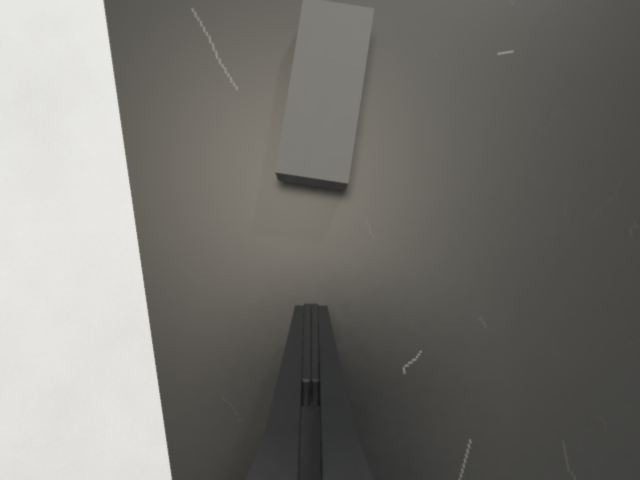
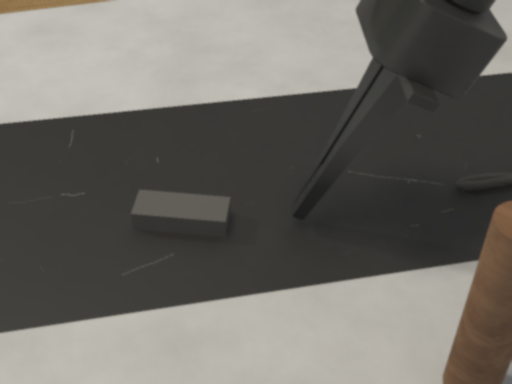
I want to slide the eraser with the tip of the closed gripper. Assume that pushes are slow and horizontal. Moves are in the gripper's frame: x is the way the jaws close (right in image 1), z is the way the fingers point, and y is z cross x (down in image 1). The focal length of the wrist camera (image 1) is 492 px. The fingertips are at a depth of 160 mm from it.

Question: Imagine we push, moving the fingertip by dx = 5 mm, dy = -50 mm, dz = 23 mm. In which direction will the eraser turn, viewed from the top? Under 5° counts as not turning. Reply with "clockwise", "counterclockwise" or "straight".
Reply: straight

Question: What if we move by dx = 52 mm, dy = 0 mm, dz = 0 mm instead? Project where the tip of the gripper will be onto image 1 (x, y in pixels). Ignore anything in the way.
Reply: [469, 314]

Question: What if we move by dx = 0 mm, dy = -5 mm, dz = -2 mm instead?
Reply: [311, 303]
